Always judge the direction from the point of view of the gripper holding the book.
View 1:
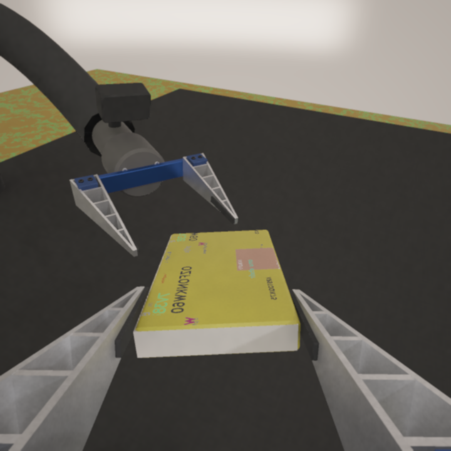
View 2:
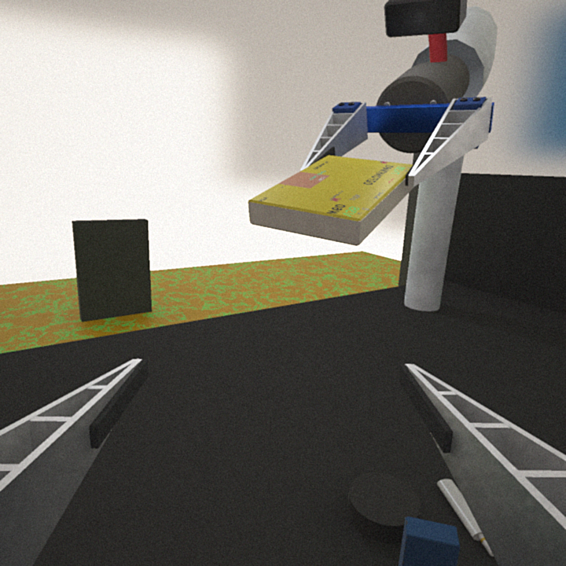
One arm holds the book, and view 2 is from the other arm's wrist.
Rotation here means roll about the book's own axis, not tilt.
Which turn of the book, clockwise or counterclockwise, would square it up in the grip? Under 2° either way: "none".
Clockwise
